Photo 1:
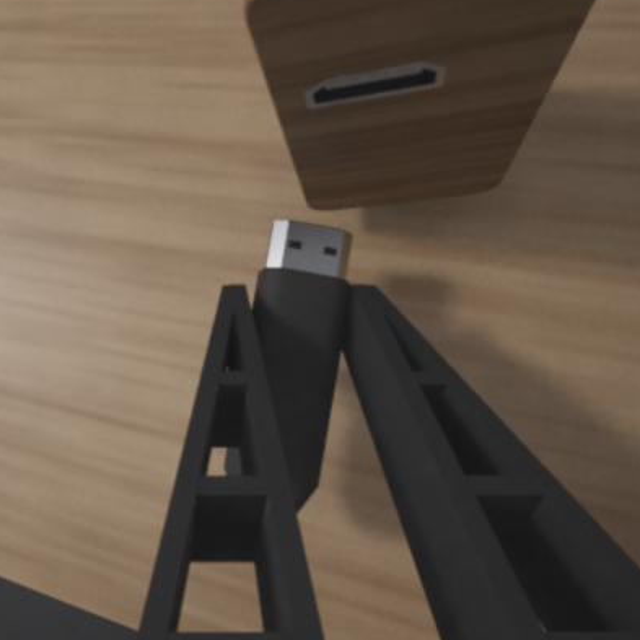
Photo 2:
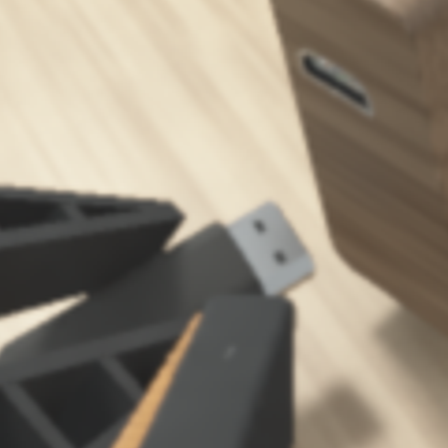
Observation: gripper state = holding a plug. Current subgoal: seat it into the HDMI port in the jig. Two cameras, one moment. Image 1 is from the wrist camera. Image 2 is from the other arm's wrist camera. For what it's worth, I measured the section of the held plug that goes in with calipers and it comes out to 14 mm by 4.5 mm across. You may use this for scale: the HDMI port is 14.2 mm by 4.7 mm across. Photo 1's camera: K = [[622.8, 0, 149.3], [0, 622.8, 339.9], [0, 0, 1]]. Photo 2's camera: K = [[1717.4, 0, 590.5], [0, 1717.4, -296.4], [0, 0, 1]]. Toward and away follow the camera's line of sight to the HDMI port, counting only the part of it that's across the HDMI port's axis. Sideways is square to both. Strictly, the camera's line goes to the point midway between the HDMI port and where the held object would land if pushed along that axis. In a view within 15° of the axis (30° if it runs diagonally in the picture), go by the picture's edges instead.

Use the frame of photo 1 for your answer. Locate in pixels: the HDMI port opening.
(372, 84)
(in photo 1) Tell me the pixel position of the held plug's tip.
(313, 227)
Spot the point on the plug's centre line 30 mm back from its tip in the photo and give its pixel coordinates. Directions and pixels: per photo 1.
(284, 394)
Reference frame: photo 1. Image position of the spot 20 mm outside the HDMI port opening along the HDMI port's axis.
(381, 243)
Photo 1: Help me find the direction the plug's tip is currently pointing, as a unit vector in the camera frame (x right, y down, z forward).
[0.19, -0.98, 0.06]
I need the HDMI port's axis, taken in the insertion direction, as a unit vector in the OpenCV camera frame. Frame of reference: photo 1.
[0.00, -0.99, 0.13]
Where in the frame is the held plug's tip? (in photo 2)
(293, 234)
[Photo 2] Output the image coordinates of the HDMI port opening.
(333, 78)
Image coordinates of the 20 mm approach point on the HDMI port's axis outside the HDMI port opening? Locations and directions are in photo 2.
(227, 161)
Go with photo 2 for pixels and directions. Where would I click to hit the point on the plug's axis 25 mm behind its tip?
(149, 321)
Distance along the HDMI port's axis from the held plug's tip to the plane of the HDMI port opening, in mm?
6.9 mm
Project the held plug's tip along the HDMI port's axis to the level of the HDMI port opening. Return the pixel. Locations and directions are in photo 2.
(326, 206)
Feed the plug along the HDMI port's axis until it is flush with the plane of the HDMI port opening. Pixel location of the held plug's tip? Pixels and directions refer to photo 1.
(312, 189)
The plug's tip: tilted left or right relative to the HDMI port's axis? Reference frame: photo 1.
Right
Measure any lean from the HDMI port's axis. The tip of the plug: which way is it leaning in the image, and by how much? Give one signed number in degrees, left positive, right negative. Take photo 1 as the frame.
-12°
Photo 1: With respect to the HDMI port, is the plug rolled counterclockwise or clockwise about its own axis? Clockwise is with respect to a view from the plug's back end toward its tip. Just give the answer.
Clockwise
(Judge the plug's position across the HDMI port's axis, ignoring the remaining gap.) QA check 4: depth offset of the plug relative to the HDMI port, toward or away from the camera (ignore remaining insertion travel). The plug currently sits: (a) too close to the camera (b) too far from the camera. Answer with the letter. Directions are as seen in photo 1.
b
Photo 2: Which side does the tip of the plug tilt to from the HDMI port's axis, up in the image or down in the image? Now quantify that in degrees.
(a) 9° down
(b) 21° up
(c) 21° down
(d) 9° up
a
